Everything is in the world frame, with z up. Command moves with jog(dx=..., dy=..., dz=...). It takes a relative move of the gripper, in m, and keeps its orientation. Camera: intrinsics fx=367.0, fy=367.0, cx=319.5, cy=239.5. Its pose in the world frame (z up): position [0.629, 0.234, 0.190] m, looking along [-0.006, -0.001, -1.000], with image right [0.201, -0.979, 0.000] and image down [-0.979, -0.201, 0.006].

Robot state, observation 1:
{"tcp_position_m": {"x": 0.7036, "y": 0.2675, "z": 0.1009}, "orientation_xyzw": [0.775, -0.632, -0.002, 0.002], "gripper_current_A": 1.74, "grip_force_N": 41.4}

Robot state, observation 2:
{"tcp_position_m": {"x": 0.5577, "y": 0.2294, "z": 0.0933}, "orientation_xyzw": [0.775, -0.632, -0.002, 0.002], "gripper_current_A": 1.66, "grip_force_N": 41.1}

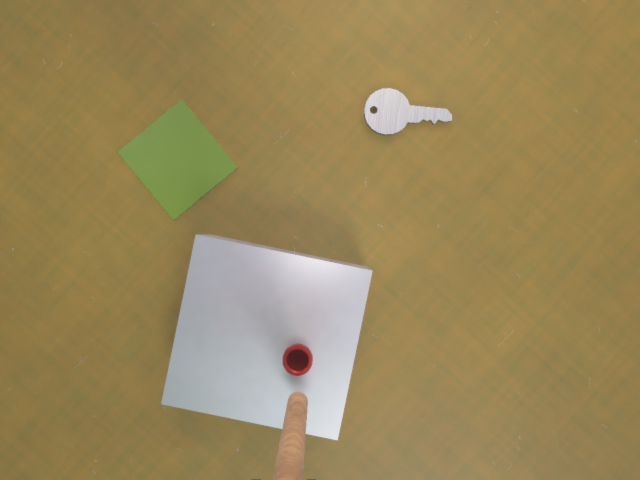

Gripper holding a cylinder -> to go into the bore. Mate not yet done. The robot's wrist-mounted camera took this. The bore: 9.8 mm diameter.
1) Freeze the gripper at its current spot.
jog(dx=0.0000, dy=0.0000, dz=0.0000)

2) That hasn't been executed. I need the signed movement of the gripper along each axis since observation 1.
{"x": -0.1459, "y": -0.0381, "z": -0.0076}
